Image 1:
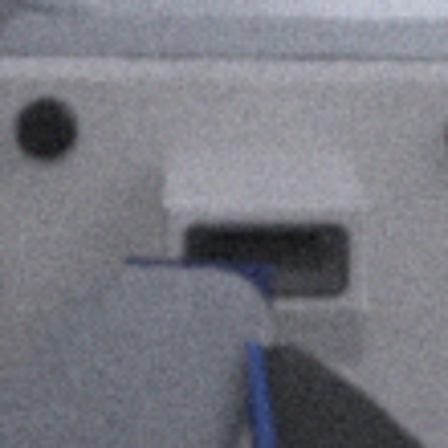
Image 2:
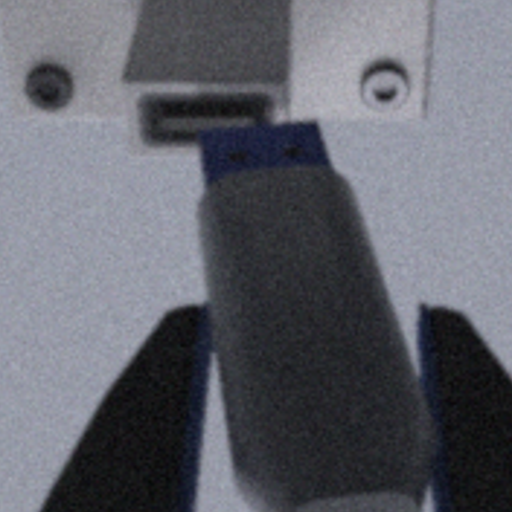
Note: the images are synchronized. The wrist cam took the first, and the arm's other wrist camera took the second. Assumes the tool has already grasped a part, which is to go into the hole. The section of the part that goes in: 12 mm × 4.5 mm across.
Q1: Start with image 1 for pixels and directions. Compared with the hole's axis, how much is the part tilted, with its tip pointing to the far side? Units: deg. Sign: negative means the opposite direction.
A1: 2
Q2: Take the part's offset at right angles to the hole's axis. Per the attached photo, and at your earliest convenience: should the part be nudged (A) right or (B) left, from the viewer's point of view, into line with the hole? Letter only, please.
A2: A
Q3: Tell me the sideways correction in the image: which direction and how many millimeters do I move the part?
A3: Right, 5.7 mm
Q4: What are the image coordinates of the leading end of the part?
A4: (199, 286)
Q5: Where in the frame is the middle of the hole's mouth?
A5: (266, 260)
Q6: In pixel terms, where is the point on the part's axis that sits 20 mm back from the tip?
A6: (153, 367)
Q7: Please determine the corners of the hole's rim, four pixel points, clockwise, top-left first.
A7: (191, 231), (341, 231), (340, 289), (190, 289)
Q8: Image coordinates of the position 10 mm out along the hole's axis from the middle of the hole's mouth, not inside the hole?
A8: (272, 297)
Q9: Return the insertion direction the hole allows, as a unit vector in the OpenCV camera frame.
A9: [-0.09, -0.25, 0.96]
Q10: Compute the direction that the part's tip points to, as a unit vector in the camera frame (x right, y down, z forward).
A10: [0.08, -0.23, 0.97]
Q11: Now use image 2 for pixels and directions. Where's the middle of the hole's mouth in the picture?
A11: (206, 120)
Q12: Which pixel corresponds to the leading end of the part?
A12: (258, 141)
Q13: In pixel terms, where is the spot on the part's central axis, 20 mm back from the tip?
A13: (288, 264)
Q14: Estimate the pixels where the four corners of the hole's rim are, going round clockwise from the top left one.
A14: (144, 99), (266, 99), (267, 141), (148, 141)
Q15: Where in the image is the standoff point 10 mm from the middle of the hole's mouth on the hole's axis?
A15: (198, 173)
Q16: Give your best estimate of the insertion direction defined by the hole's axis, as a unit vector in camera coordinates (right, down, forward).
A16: [0.05, -0.59, 0.80]
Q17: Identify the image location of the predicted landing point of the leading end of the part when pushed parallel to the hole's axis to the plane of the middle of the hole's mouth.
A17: (260, 115)
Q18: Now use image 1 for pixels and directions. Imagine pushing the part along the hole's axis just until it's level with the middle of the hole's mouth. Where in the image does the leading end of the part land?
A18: (198, 267)
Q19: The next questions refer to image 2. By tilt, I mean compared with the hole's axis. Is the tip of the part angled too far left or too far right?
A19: Too far left
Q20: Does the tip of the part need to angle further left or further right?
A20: Further right
